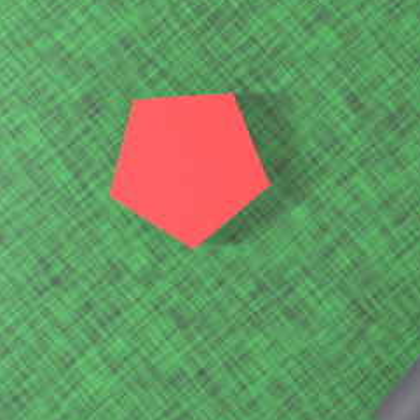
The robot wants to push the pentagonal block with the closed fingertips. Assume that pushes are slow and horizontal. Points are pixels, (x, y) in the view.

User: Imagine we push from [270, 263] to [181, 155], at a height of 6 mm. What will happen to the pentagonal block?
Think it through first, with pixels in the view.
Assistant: In the view, it goes mostly up.
The center of mass is at [186, 164].
The push's line passes through the center of mass.
Pushing up, through the center of mass, slides it with almost no turn.
Answer: It slides along with almost no turn.
